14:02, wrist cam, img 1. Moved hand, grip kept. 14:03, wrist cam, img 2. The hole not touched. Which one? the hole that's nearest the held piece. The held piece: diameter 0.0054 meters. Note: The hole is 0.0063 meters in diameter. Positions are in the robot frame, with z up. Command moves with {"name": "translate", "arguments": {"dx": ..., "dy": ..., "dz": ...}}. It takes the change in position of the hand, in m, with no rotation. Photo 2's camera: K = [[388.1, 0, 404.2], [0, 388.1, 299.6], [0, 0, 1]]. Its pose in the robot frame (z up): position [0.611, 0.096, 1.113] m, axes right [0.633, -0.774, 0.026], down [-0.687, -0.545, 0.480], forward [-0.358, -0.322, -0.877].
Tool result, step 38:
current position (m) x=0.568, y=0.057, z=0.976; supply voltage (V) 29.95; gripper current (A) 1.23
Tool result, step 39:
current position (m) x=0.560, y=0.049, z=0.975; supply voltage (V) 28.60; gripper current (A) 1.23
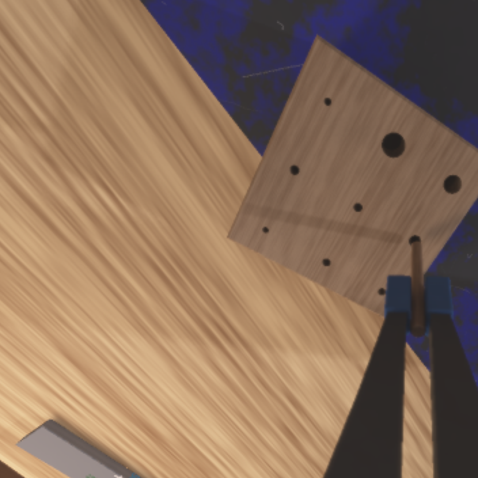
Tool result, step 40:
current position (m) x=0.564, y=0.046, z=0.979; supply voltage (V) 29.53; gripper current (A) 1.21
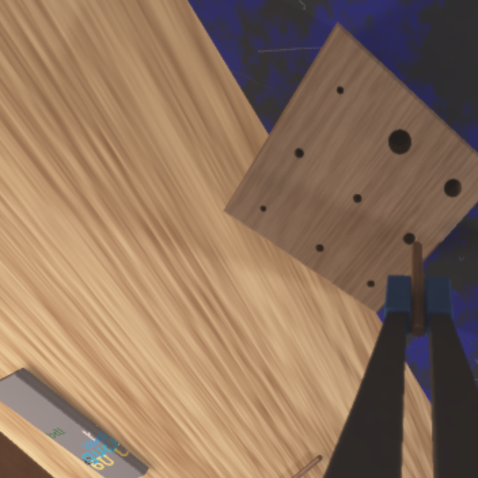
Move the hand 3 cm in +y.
{"name": "translate", "arguments": {"dx": 0.000, "dy": 0.030, "dz": 0.000}}
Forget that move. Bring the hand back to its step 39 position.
{"name": "translate", "arguments": {"dx": -0.004, "dy": 0.003, "dz": -0.004}}
